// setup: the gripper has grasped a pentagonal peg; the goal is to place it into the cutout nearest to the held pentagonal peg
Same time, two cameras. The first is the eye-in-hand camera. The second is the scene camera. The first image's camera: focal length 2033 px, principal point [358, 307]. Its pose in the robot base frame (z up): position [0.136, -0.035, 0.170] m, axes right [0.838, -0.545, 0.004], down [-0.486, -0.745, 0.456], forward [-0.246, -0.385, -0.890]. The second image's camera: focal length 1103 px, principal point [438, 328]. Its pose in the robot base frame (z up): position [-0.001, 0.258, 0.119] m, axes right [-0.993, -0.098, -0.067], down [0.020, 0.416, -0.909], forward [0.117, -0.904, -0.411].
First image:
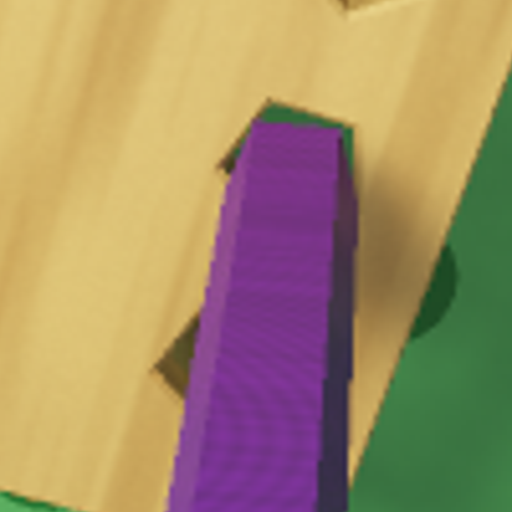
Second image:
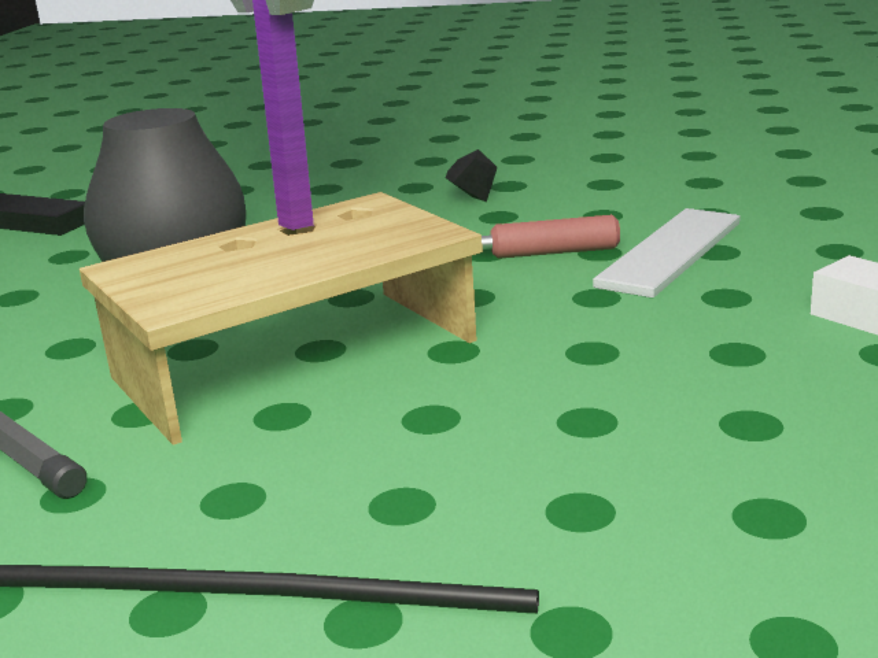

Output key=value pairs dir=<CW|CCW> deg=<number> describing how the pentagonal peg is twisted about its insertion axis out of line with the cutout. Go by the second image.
dir=CCW deg=13
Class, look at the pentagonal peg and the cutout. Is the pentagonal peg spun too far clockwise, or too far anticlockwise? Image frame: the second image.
anticlockwise
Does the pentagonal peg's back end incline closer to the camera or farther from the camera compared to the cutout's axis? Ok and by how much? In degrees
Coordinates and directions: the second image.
closer, 1 degree
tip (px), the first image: [292, 178]
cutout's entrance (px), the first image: [295, 170]
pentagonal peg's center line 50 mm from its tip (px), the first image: [260, 469]
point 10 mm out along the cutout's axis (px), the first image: [292, 215]
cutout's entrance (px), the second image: [298, 228]
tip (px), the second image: [297, 223]
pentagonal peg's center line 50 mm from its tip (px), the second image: [281, 77]
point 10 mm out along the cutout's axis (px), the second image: [294, 200]
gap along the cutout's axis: 2 mm
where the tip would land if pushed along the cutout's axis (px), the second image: [298, 228]
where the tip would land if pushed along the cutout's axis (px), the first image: [293, 170]
